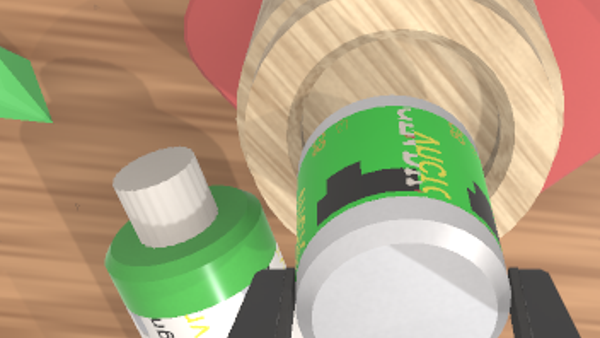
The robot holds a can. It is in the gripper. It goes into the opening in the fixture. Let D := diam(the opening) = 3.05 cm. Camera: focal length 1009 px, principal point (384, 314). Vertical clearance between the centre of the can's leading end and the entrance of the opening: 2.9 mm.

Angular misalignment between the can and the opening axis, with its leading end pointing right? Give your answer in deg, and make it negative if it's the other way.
-3

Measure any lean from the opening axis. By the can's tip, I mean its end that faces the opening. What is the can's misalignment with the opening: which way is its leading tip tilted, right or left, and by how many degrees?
Left, 3 degrees

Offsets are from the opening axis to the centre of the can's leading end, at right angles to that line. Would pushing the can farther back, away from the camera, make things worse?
Yes

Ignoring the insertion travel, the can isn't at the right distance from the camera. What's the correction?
Bring it closer to the camera.

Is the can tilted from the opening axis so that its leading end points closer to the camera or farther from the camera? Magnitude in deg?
Closer, 5 deg

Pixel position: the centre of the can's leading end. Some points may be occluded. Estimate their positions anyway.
(388, 170)

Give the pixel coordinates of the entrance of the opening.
(400, 141)

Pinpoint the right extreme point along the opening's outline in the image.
(501, 138)

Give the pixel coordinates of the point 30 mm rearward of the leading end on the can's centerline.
(402, 296)

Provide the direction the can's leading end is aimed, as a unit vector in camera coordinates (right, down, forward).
[-0.06, -0.65, 0.76]

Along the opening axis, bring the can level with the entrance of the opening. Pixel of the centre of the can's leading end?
(388, 161)

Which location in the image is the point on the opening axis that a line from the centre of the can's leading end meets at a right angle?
(400, 149)
